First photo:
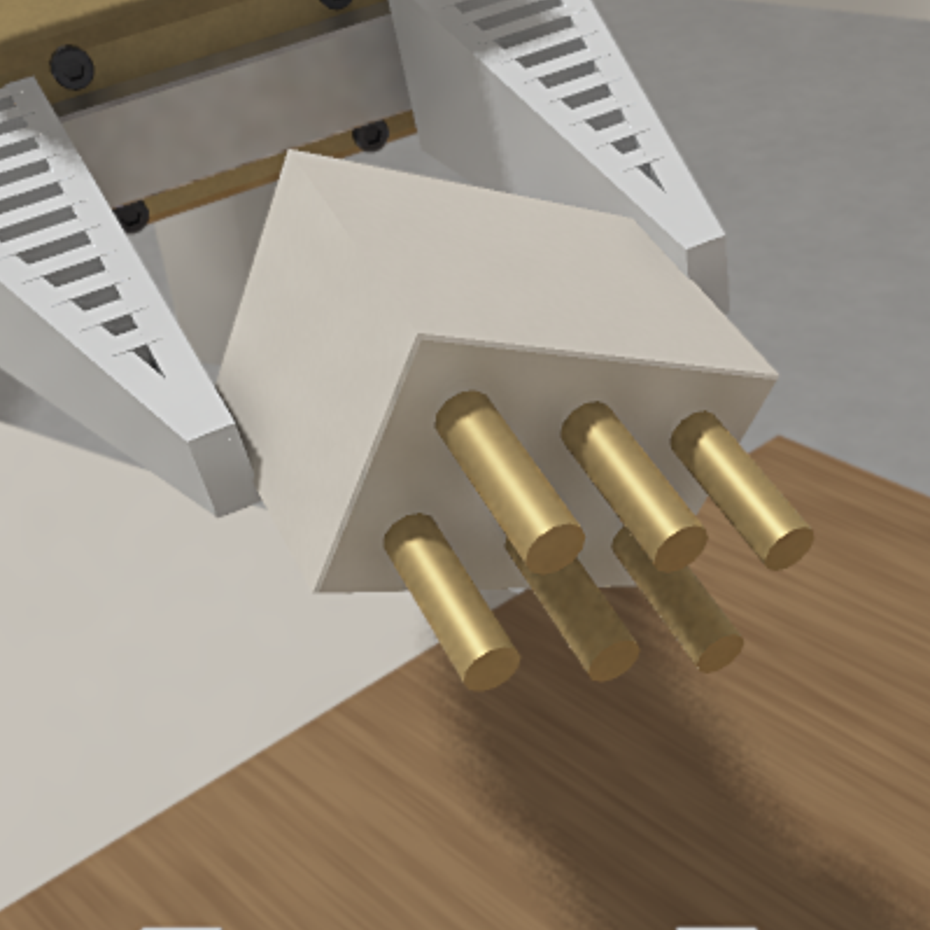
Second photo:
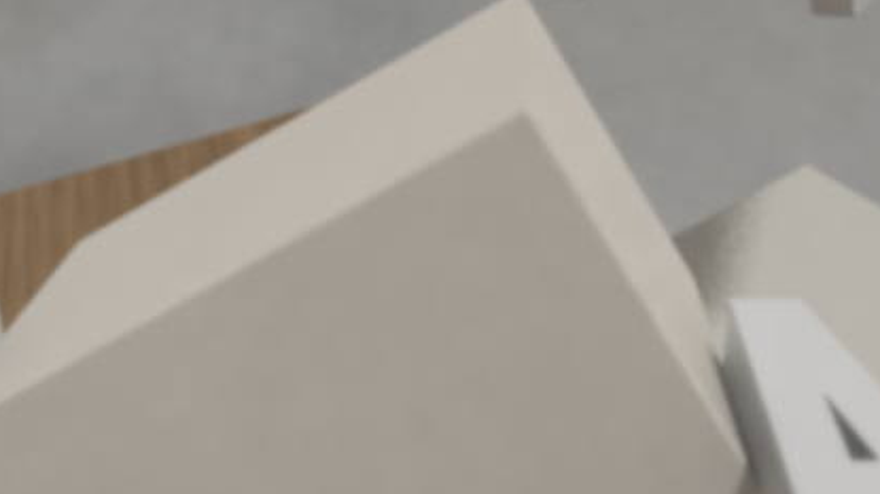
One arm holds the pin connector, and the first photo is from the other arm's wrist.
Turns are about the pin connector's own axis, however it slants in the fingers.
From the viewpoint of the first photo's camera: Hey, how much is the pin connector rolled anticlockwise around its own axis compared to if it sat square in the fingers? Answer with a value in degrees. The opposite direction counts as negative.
-30
